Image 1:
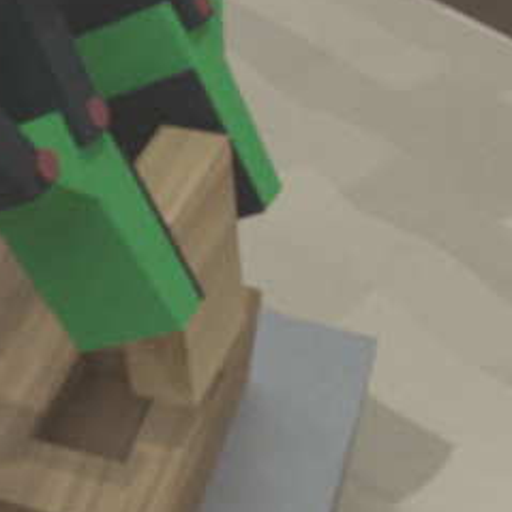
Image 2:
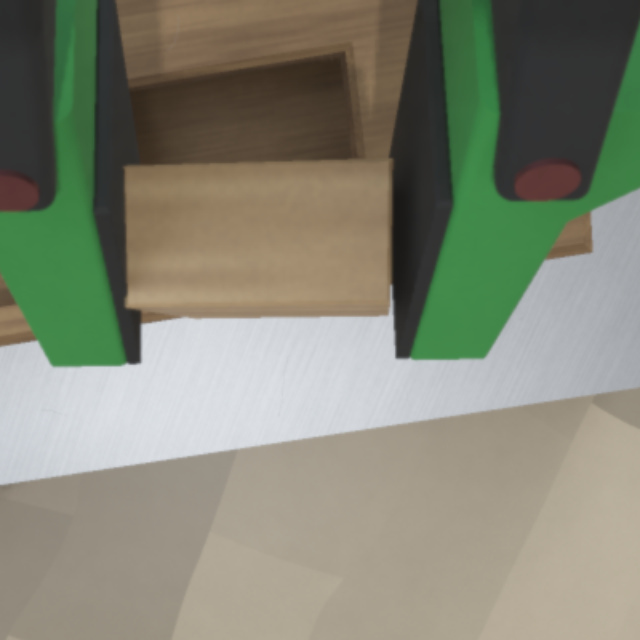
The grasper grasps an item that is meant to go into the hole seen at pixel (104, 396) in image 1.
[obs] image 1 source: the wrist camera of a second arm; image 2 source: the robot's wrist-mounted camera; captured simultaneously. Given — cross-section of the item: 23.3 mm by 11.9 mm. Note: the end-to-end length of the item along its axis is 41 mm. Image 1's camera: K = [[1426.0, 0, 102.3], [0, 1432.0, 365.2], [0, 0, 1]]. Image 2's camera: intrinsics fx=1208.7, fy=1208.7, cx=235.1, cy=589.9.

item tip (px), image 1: (190, 357)
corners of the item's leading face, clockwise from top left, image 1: (186, 308), (246, 321), (195, 410), (133, 394)
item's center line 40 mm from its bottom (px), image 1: (166, 175)
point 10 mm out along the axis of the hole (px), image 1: (106, 354)
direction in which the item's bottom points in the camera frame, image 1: [0.14, 0.71, 0.69]
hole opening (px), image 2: (240, 145)
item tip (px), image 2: (290, 266)
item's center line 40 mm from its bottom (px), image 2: (256, 235)
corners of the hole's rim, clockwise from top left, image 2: (113, 89), (346, 50), (363, 198), (138, 235)
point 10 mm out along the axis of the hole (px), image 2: (240, 144)
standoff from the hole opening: 11 mm
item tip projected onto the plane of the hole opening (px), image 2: (287, 258)
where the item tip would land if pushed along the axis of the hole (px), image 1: (185, 402)
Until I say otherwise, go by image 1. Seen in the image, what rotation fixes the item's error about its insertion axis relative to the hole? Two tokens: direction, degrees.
anticlockwise 8
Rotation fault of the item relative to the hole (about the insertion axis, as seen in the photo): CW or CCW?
CW
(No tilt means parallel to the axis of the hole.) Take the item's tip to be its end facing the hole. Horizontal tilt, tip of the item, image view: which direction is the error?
Right
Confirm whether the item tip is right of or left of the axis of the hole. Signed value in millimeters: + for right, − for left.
15
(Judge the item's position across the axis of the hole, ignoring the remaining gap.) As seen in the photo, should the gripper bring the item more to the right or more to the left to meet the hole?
It should bring it more to the left.
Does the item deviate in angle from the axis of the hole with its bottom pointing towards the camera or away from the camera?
away
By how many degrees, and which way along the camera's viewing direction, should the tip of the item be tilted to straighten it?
3° toward the camera
